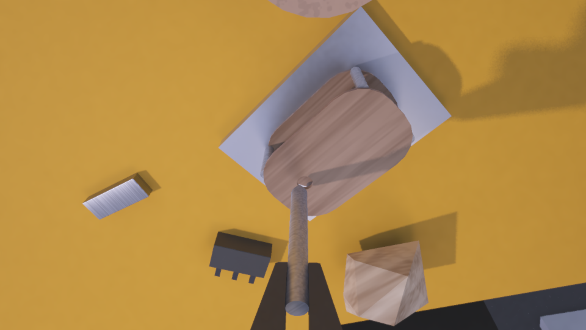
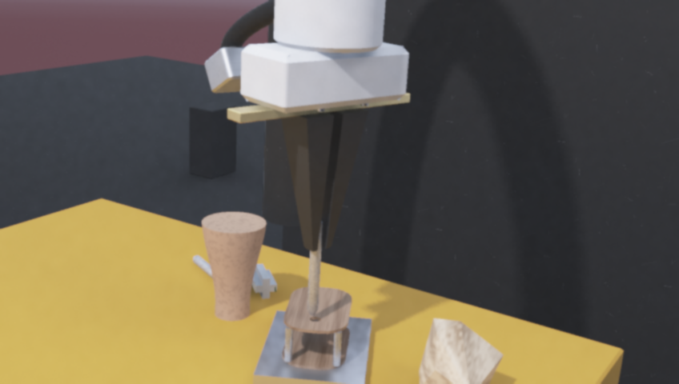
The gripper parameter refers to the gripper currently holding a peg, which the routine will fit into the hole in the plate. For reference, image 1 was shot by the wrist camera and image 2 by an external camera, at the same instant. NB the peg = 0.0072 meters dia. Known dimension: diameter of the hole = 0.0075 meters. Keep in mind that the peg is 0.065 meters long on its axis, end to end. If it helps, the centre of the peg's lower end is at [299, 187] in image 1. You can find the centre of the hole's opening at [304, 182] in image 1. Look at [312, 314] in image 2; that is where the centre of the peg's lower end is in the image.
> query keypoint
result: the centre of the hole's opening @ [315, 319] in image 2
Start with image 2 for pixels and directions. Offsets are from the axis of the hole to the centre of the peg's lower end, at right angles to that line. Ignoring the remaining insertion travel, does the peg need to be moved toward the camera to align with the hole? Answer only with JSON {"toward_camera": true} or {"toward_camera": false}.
{"toward_camera": false}

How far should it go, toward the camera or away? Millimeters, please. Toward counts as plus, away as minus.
-2 mm

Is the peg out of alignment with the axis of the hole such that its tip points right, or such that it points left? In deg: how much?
0°

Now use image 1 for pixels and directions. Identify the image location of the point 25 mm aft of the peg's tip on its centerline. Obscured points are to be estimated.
[298, 223]

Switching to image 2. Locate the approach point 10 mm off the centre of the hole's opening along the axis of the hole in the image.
[316, 305]

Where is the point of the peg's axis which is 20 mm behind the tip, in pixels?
[313, 286]

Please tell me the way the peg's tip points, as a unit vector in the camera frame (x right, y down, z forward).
[-0.05, 0.95, 0.30]

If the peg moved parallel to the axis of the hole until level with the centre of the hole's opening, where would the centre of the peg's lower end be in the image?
[312, 320]

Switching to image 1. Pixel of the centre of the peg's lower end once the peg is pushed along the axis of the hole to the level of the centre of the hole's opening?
[299, 182]
